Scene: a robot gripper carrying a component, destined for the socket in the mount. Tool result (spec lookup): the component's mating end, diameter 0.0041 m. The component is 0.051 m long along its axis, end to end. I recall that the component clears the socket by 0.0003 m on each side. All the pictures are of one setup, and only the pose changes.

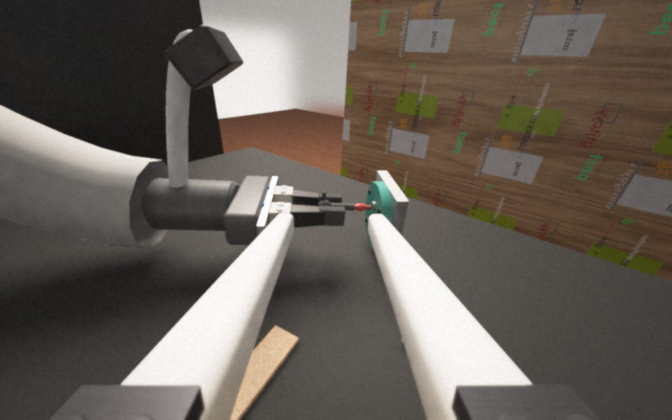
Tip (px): [371, 207]
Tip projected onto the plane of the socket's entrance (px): [372, 207]
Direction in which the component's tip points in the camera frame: [0.99, 0.03, 0.11]

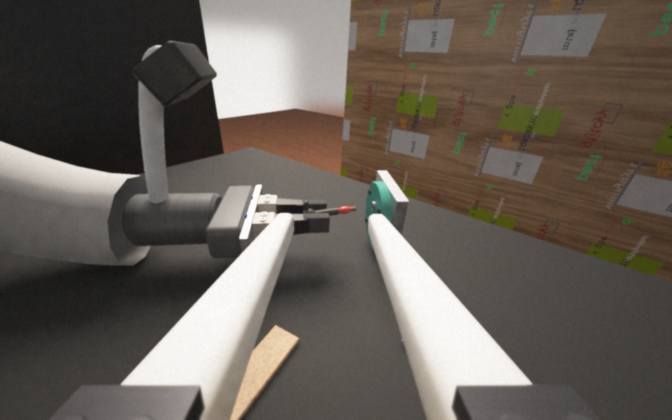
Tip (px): [355, 208]
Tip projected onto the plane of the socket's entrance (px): [371, 208]
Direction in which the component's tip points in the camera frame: [0.99, -0.13, 0.11]
